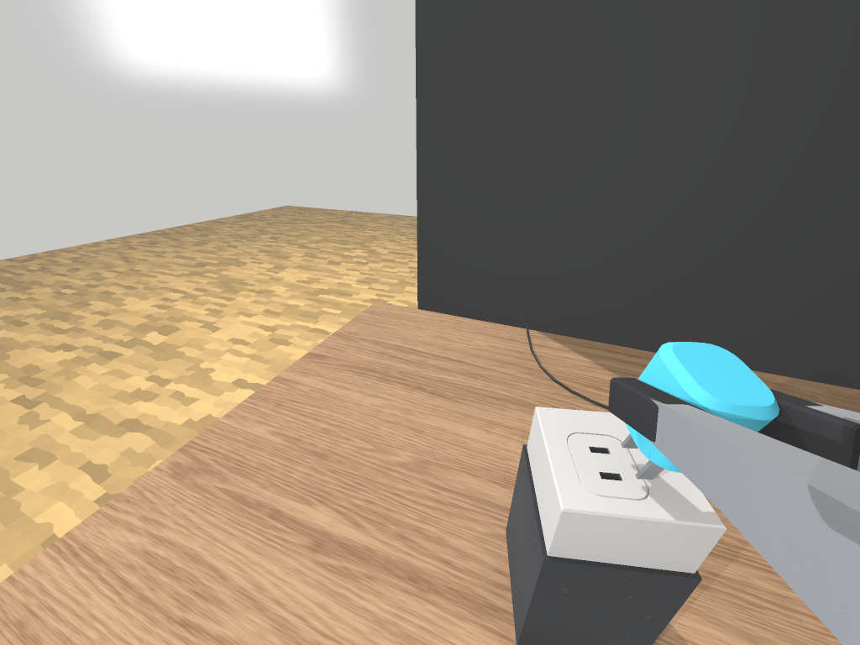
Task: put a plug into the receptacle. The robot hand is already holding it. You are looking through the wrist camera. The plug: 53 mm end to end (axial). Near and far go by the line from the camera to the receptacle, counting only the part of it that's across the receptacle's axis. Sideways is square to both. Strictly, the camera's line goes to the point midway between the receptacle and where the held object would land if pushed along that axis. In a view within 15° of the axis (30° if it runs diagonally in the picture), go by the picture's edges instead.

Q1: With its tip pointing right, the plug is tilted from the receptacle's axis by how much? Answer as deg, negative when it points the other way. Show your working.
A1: Tip at (635, 461)
50 mm back along its center line: (712, 378)
If it were straight, that would be at (682, 357)
The difference has a component of 35.4 px right
At about 4.07 px/mm, that's 35.4 / 4.07 = 8.7 mm
Its top leans asin(8.7 / 50) = 10° that way, so its tip points left
Answer: -10

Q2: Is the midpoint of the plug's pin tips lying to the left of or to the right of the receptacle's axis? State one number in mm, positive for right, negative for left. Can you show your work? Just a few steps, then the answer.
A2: Tip at (635, 461), receptacle at (604, 462)
Gap along the axis ≈ 3.3 mm
Pushed straight in, it lands at (633, 467)
Its miss has a component of 28.3 px right
Scale that way ≈ 3.01 px/mm
Offset = 28.3 / 3.01 = 9.4 mm
Answer: 9.4

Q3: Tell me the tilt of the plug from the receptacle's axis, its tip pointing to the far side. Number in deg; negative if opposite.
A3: 6

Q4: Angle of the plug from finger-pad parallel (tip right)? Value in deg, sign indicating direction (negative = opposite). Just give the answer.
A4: -4

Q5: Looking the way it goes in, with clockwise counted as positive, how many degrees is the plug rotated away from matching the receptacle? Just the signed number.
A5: -6

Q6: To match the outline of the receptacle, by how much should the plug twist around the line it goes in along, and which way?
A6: Clockwise, 6°.
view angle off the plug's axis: 43°
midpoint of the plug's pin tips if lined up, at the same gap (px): (606, 457)
